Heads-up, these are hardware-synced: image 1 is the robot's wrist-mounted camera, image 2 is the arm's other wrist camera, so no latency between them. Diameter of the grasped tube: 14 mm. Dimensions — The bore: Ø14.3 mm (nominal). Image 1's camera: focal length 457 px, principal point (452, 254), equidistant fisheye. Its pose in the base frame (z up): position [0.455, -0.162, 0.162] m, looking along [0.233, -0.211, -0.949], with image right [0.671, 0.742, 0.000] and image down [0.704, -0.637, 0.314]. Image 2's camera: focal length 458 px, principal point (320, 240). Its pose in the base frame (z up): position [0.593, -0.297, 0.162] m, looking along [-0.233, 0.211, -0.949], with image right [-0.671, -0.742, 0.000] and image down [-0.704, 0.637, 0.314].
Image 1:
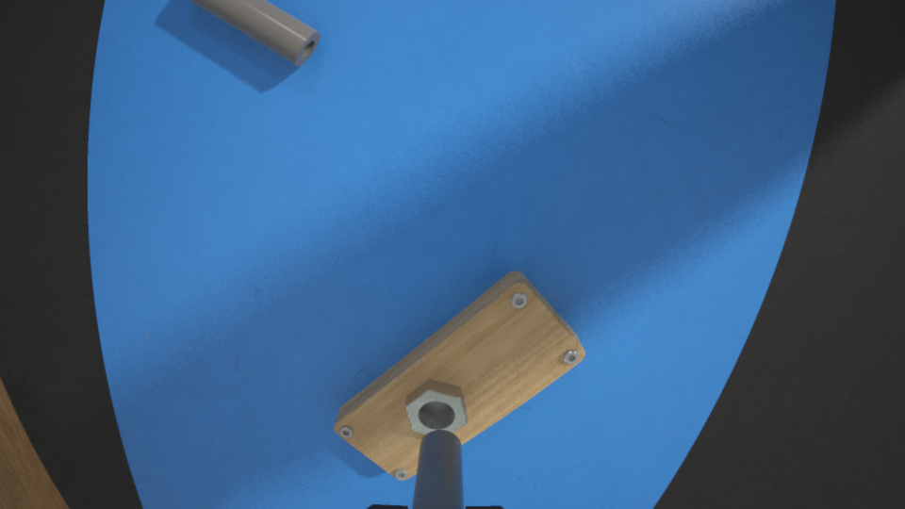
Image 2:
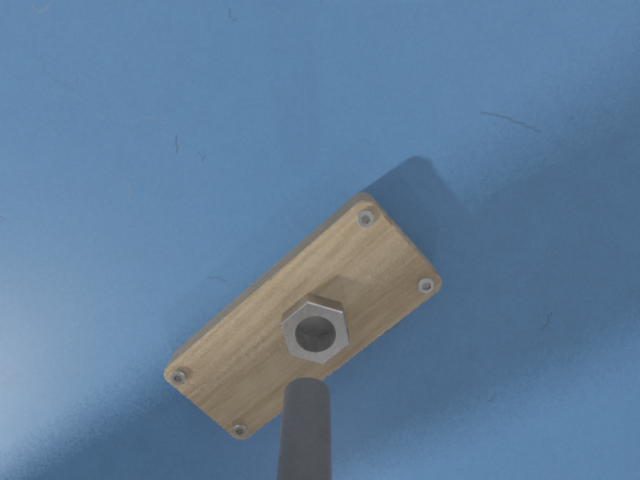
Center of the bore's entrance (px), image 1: (436, 415)
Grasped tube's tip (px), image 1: (440, 447)
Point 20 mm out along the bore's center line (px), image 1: (434, 450)
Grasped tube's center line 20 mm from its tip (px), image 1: (439, 480)
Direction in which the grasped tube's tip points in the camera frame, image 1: [0.00, -0.11, 0.99]
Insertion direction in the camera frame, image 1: [0.00, -0.31, 0.95]
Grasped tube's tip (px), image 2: (307, 393)
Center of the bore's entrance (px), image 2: (315, 334)
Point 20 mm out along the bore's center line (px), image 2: (314, 367)
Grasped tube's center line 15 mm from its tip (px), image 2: (305, 437)
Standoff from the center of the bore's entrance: 24.9 mm
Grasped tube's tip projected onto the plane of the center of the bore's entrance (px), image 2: (309, 349)
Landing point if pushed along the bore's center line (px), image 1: (442, 403)
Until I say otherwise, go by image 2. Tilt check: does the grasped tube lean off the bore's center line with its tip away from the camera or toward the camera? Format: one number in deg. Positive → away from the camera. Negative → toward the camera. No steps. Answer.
-12
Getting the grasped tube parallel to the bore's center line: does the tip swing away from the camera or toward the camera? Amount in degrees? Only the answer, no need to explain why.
Away, 12 degrees
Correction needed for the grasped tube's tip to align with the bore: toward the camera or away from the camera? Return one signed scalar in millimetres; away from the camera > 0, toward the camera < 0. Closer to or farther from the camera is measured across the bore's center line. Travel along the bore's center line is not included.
-5.9
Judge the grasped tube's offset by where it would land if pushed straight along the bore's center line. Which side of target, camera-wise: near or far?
Far.
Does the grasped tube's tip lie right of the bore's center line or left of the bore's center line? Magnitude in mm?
Left, 2.1 mm
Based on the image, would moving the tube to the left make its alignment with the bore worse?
Yes
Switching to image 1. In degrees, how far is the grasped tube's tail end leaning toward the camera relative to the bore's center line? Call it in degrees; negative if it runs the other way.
+12
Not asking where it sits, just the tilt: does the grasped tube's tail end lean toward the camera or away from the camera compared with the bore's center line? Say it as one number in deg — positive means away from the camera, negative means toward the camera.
-12
